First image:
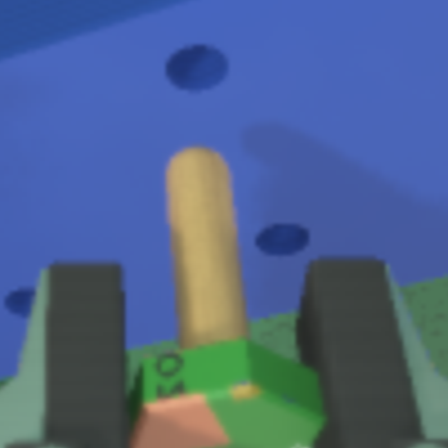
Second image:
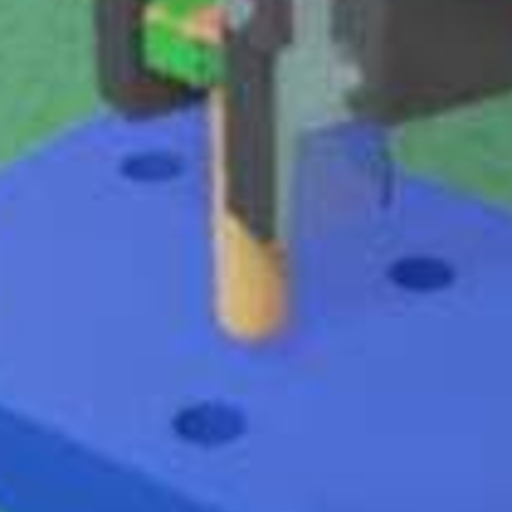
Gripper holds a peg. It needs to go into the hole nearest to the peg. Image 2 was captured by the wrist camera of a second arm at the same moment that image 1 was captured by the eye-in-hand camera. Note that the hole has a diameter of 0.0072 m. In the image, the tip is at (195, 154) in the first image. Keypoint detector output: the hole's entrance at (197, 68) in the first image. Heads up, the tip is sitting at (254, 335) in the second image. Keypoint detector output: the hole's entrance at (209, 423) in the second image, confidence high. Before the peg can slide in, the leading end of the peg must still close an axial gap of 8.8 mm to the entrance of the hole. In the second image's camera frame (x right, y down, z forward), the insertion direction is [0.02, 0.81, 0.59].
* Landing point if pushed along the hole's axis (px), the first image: (189, 97)
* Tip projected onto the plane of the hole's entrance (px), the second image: (255, 412)

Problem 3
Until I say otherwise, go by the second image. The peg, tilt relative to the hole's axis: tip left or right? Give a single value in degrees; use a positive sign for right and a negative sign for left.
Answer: 0
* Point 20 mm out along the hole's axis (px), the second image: (205, 241)

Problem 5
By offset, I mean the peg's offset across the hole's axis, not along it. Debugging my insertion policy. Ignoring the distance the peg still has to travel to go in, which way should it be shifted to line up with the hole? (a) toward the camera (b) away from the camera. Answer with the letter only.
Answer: a

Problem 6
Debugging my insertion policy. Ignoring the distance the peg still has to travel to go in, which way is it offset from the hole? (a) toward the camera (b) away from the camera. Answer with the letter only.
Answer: b

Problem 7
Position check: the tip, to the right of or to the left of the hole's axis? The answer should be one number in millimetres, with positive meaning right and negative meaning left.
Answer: 4.4

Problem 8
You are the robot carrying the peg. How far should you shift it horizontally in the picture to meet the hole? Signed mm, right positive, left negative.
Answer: -4.4 mm
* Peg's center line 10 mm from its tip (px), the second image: (253, 242)
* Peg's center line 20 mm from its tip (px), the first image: (210, 306)
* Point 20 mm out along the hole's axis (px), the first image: (211, 206)
